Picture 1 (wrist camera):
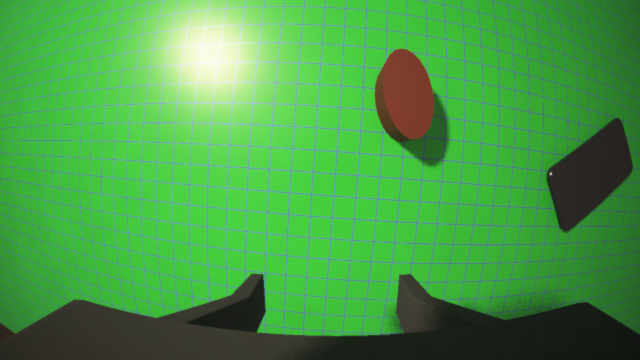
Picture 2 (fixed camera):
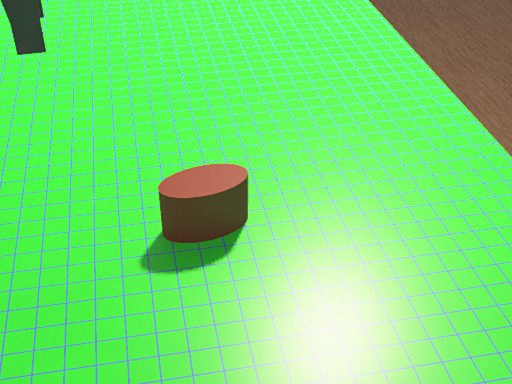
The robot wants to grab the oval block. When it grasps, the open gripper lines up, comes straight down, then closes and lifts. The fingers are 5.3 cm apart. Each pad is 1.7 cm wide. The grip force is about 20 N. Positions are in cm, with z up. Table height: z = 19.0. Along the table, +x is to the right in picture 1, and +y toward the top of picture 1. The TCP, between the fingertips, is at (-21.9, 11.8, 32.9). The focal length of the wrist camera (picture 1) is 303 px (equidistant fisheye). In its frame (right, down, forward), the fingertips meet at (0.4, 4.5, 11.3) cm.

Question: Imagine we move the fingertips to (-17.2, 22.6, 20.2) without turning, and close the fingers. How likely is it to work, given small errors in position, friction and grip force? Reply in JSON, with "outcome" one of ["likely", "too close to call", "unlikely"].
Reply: {"outcome": "too close to call"}
